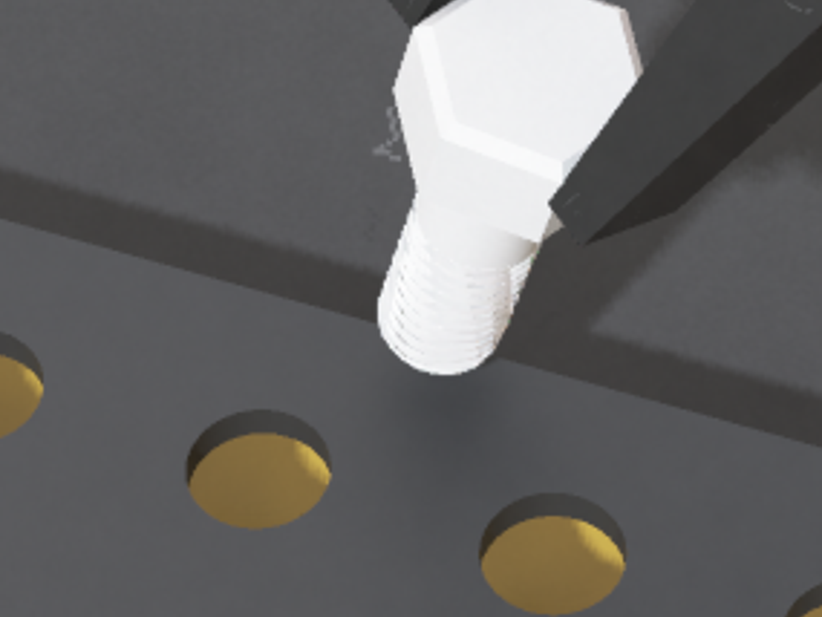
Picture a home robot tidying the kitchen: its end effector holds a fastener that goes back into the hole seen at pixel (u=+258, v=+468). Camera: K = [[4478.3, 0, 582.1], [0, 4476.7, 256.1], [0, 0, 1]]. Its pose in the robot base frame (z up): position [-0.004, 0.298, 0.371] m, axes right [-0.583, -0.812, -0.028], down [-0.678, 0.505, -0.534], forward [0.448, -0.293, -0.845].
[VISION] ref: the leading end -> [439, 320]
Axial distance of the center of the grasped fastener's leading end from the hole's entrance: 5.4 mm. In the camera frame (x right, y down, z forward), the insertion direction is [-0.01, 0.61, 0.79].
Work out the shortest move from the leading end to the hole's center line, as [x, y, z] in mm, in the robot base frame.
[-0.9, 20.7, 1.8]

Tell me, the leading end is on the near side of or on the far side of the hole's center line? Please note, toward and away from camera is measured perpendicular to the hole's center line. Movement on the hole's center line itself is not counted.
Far side

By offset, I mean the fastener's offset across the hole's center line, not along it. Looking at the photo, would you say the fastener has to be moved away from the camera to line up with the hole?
No

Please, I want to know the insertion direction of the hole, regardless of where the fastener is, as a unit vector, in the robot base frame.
[-0.06, 0.08, -0.99]

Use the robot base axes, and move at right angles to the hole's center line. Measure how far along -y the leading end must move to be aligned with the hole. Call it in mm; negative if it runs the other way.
-20.7

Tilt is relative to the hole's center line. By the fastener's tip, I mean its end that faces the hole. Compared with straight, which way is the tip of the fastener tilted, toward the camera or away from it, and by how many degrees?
Away from the camera, 9°

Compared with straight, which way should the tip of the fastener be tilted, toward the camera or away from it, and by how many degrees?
Toward the camera, 9°

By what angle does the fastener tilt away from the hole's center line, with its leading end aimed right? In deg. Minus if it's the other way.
-11

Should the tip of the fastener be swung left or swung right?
It should be swung right.

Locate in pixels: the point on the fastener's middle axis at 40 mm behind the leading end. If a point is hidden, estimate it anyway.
[526, 95]

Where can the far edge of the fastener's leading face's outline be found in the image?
[437, 266]

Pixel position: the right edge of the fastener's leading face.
[500, 322]

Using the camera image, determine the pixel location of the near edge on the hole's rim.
[261, 528]

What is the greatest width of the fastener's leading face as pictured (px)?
125 px

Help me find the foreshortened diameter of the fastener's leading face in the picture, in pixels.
107 px

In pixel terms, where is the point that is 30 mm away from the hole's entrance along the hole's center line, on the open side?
[240, 266]

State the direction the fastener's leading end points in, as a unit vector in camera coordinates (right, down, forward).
[-0.21, 0.49, 0.85]

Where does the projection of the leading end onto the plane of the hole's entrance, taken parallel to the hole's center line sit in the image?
[440, 355]

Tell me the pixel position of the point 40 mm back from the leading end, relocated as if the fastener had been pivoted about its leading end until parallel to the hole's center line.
[430, 36]
